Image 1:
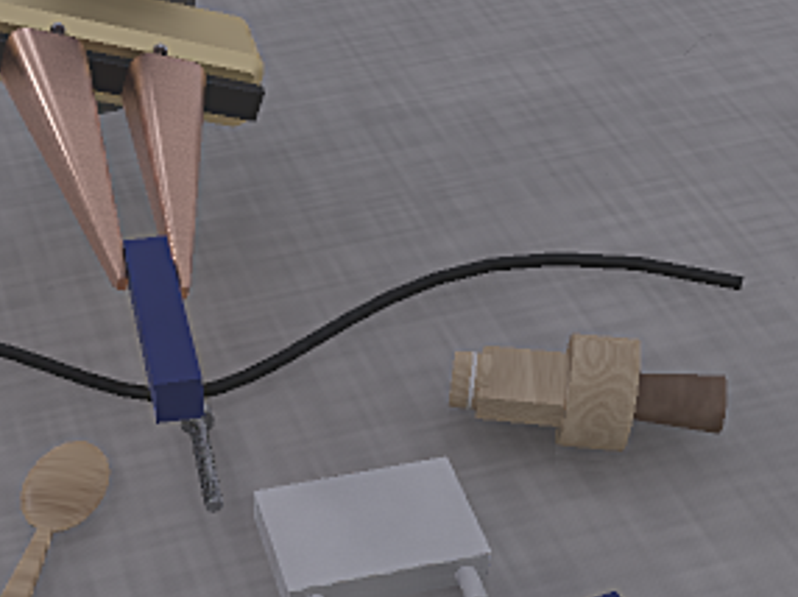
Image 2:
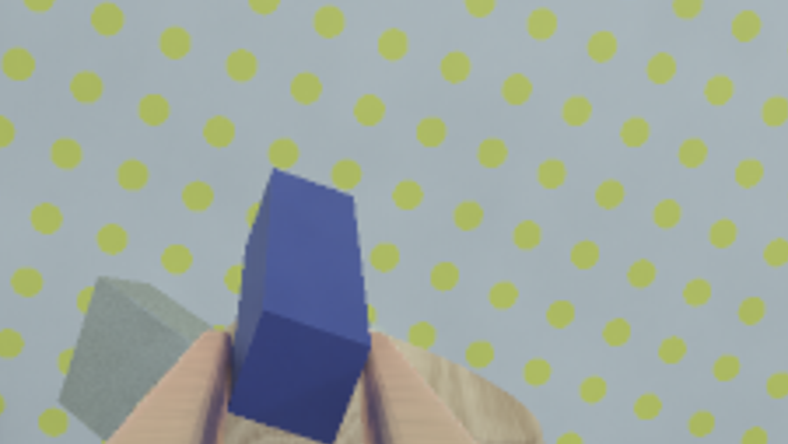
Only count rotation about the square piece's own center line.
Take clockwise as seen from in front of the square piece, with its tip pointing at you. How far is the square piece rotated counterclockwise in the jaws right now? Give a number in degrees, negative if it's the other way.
19
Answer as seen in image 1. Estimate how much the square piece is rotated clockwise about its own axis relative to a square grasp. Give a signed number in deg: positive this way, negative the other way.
-19
